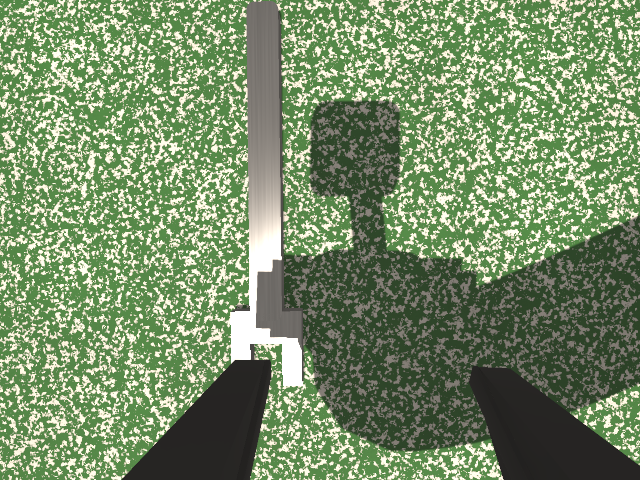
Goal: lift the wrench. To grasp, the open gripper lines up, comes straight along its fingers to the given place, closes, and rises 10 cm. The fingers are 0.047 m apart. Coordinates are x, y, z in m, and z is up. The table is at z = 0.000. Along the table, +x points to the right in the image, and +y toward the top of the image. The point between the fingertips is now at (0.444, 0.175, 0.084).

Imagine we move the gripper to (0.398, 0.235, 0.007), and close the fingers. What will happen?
It's held firmly, and lifts cleanly.

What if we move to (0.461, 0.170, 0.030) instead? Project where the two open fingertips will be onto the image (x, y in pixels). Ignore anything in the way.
(336, 336) and (460, 339)

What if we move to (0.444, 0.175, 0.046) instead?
(289, 330) and (427, 334)
